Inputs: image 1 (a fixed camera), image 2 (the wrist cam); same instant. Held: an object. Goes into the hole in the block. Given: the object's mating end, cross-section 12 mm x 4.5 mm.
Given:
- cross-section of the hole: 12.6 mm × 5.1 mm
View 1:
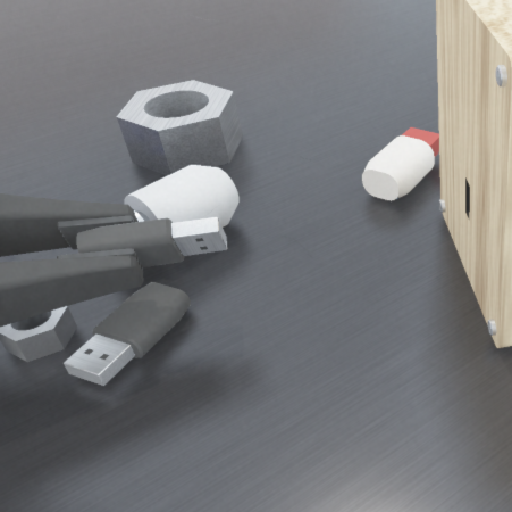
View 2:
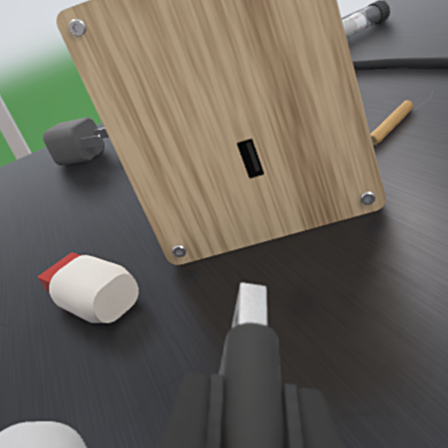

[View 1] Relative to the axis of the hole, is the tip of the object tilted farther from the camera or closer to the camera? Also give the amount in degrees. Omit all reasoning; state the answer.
0°
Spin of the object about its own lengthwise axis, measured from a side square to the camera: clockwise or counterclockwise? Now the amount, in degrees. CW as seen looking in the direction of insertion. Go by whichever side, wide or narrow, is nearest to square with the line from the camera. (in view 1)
28° counterclockwise
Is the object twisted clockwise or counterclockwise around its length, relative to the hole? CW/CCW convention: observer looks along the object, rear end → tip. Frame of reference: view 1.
Clockwise
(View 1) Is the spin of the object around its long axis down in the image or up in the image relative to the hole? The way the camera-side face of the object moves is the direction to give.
Down
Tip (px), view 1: [222, 233]
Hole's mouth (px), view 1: [467, 199]
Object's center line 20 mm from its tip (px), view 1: [145, 244]
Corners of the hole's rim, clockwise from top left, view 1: [465, 176], [469, 185], [469, 221], [465, 212]
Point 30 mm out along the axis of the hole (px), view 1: [366, 213]
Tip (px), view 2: [247, 311]
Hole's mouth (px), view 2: [250, 158]
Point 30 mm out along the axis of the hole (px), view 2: [249, 205]
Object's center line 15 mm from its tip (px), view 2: [246, 378]
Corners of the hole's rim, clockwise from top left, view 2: [235, 142], [252, 137], [264, 174], [249, 179]
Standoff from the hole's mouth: 70 mm
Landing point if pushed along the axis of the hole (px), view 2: [250, 159]
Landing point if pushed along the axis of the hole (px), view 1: [467, 199]
